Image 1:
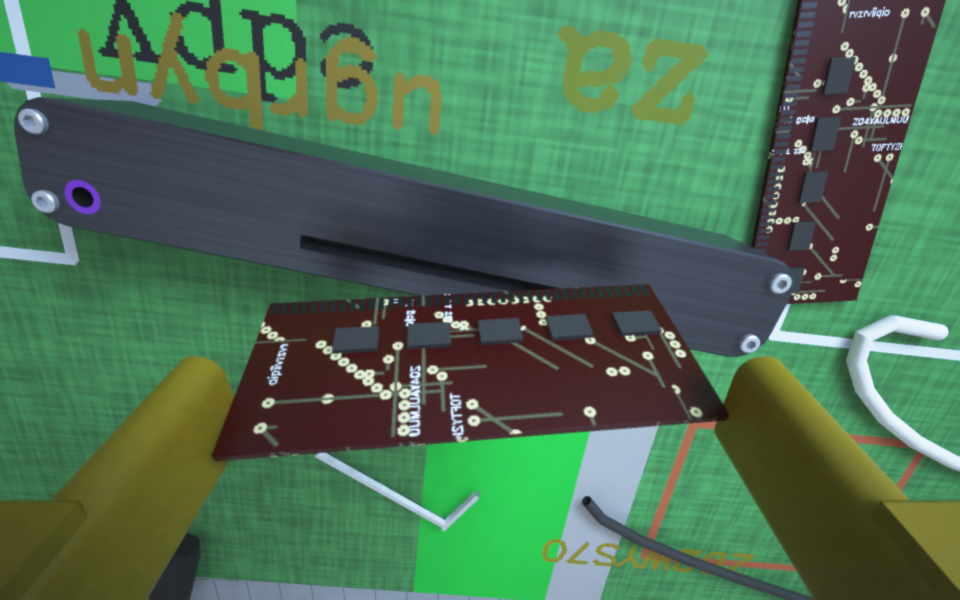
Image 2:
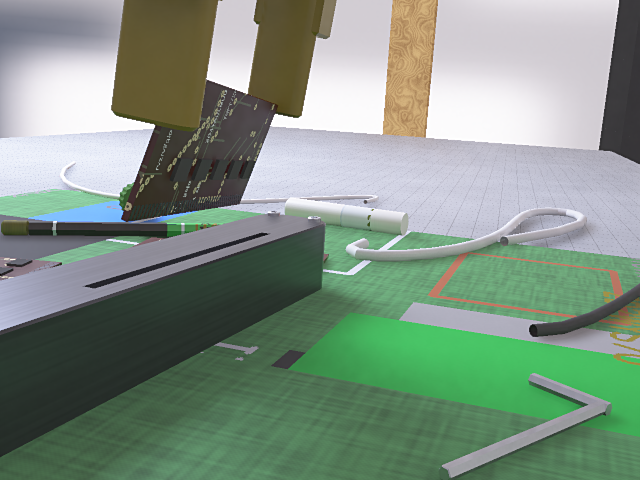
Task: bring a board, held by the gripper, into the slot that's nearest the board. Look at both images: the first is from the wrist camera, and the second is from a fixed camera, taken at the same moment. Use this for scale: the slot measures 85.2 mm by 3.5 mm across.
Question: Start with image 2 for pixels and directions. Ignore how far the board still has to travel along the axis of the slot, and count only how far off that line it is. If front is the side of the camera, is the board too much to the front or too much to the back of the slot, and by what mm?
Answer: Too much to the front, 1 mm.
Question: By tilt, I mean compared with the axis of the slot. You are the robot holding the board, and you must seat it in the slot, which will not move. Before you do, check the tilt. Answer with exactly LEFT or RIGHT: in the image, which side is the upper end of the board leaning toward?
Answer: RIGHT
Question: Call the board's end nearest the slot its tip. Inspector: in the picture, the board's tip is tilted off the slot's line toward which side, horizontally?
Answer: Left
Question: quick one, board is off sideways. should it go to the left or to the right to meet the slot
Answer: to the right
